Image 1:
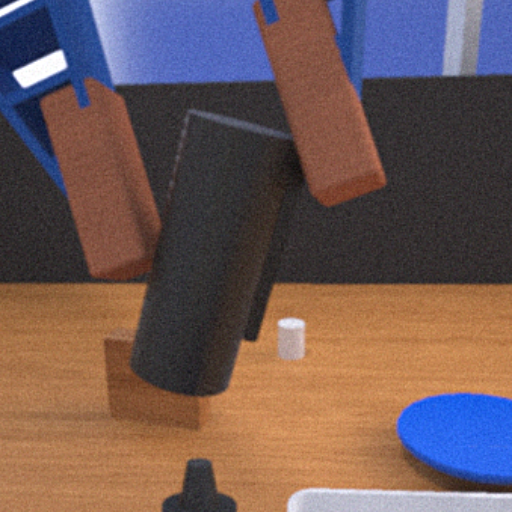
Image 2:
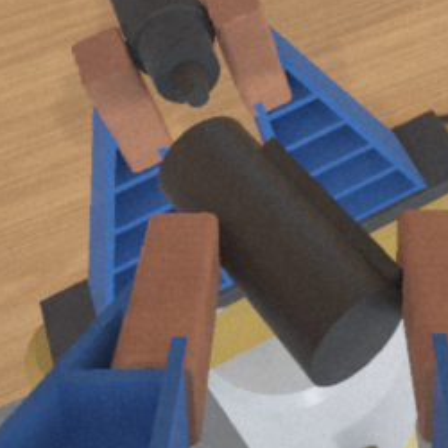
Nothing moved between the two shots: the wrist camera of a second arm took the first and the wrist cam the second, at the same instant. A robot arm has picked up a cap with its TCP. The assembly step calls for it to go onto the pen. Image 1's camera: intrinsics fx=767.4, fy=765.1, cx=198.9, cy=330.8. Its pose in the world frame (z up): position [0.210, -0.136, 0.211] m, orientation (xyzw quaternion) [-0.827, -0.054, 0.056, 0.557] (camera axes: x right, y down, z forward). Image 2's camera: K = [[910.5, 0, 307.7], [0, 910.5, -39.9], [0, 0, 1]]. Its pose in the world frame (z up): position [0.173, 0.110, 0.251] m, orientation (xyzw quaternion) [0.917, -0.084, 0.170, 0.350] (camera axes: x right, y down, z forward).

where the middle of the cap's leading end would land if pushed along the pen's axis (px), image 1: (179, 461)
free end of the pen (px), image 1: (199, 462)
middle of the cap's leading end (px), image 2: (202, 157)

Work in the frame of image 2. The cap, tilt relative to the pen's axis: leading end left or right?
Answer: left

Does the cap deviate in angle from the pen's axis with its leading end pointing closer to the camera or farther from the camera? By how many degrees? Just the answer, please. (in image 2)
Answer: 9.0 deg closer

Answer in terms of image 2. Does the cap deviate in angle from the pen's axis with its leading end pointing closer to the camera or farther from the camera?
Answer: closer
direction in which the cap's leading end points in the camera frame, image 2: [-0.60, -0.46, 0.66]
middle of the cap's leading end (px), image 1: (178, 374)
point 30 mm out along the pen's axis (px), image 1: (199, 291)
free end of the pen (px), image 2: (198, 98)
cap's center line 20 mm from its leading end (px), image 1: (207, 263)
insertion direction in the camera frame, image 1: [0.00, 0.98, 0.18]
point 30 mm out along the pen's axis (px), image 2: (245, 205)
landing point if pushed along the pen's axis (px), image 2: (180, 105)
